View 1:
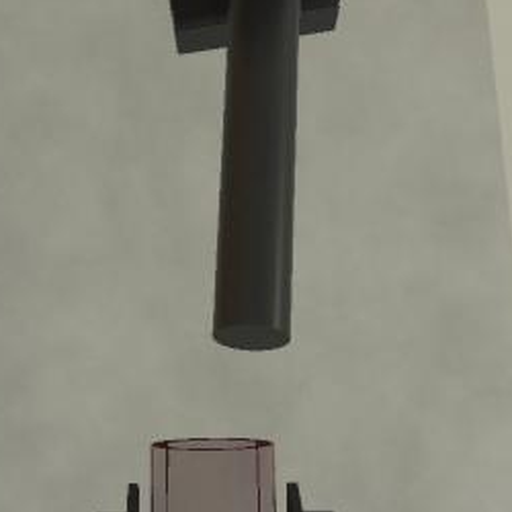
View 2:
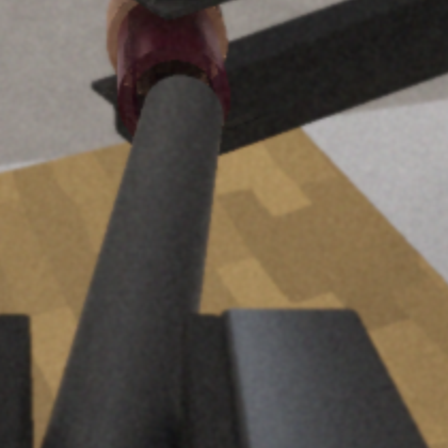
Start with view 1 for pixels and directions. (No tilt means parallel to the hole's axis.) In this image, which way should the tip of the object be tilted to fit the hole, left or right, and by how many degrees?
Right, 3.9 degrees
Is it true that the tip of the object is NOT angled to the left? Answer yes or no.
no
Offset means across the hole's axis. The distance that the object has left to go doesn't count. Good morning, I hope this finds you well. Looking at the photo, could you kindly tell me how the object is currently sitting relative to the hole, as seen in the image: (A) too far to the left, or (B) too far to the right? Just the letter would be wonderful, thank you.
B
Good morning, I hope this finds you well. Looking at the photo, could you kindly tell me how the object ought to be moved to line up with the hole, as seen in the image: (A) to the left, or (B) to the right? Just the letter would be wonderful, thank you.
A
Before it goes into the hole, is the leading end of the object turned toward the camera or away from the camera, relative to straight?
toward
